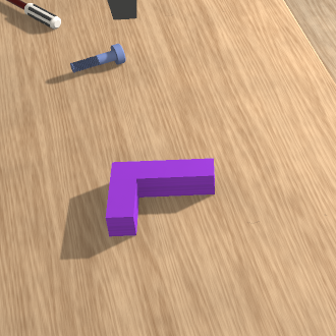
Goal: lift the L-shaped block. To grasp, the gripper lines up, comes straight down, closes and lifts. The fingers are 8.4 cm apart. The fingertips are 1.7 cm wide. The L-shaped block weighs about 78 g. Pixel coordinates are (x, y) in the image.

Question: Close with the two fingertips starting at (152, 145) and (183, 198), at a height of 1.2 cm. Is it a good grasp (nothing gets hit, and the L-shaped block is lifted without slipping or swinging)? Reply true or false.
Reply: true
